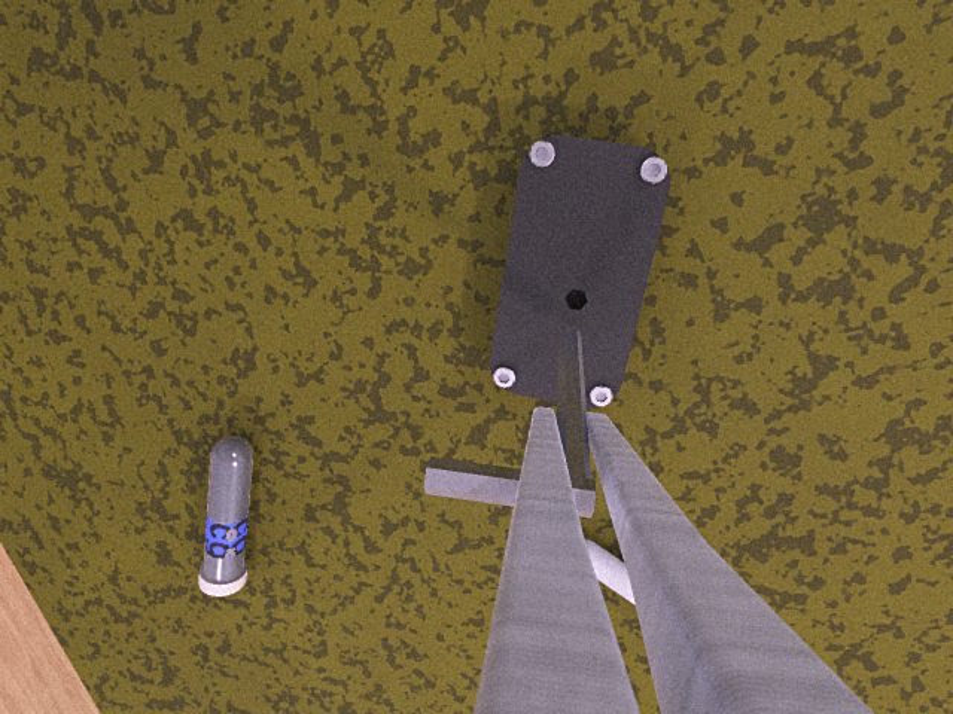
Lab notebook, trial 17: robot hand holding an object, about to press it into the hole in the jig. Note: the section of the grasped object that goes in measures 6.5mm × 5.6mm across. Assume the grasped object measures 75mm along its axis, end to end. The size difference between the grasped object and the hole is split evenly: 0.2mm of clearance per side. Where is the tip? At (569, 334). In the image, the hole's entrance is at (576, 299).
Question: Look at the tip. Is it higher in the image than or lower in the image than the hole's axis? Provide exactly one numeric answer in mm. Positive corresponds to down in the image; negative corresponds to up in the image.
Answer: 8.0
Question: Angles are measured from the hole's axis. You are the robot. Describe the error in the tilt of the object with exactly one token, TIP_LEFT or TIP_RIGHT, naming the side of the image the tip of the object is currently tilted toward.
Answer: TIP_LEFT
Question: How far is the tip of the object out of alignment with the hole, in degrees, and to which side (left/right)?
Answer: 2 degrees, left
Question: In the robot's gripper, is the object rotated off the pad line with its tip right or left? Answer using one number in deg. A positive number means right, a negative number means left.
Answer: 4
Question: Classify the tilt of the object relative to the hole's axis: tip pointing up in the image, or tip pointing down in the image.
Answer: up
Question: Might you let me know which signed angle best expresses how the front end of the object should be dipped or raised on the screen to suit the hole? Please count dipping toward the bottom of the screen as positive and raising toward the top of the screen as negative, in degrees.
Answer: +7°
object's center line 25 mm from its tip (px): (570, 372)
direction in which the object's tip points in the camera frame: [0.14, -0.42, 0.90]
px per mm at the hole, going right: 3.4
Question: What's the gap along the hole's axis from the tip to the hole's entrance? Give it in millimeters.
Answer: Unclear when looking along the axis: probably 0 to 14 mm. A side view would help.
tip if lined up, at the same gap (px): (576, 306)
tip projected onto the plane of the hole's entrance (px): (570, 325)
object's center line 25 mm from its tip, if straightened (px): (568, 361)
